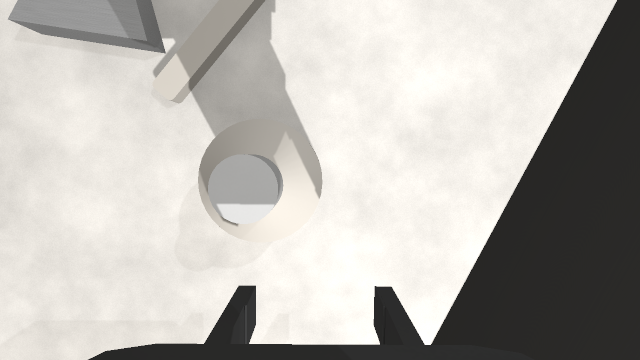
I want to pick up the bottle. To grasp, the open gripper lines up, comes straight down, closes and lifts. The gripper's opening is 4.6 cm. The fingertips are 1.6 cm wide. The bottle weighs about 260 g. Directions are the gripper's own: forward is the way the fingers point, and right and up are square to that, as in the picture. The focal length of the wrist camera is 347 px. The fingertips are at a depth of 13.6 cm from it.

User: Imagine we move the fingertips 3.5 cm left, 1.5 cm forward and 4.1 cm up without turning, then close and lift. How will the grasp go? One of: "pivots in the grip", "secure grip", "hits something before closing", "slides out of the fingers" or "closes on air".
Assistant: secure grip

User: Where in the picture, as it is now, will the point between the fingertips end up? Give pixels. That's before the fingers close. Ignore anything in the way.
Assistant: (234, 196)

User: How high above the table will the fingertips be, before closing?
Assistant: 13.3 cm
